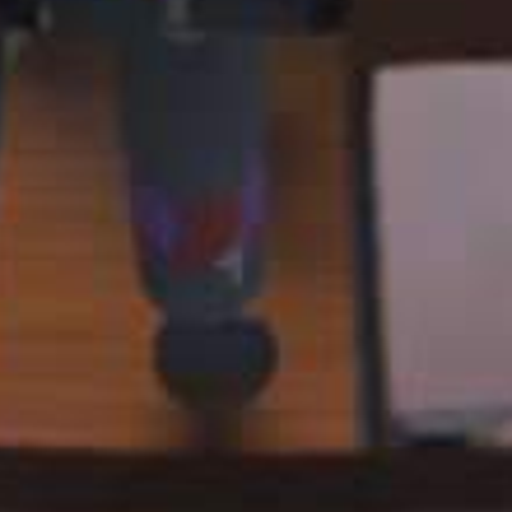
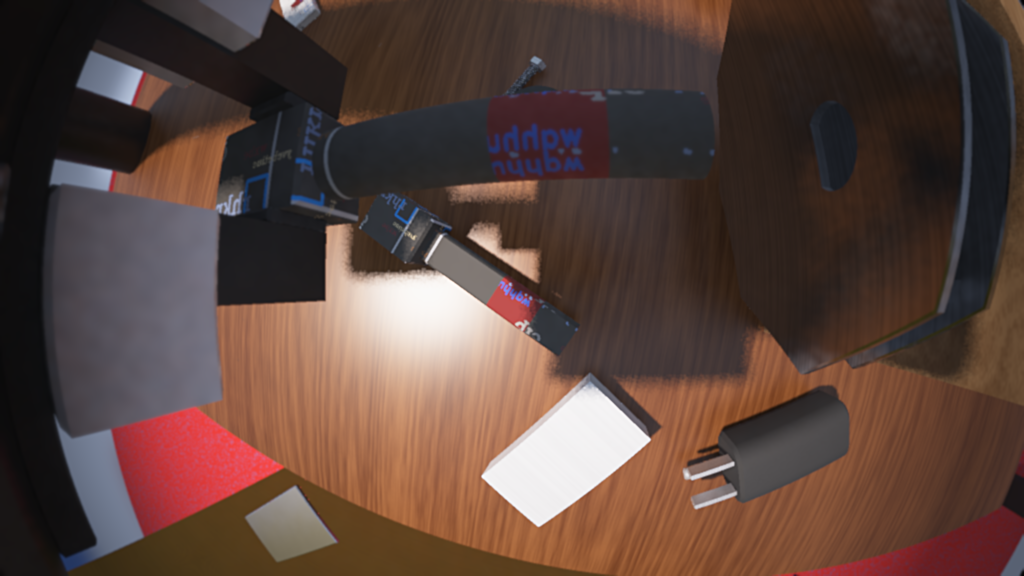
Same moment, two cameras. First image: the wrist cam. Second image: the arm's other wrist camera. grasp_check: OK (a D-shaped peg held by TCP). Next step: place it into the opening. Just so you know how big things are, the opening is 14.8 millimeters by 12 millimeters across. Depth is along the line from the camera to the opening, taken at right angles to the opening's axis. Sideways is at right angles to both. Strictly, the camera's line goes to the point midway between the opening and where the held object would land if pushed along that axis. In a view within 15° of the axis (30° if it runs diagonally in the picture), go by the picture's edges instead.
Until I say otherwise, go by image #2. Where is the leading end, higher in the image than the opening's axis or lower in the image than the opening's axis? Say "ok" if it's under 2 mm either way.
ok
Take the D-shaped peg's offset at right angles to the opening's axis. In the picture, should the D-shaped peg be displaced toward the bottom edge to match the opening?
No
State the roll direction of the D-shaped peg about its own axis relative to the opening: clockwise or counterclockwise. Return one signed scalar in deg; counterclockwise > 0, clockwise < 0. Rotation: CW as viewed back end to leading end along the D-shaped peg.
0.0
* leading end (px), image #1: [201, 270]
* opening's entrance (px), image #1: [214, 354]
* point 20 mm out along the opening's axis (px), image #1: [210, 285]
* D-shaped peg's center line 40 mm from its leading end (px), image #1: [188, 73]
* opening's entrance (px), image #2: [830, 145]
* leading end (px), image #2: [700, 135]
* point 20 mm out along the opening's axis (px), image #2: [724, 132]
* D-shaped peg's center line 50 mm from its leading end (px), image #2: [378, 156]
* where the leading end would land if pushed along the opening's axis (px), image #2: [831, 150]
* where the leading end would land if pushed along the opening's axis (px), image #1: [206, 355]
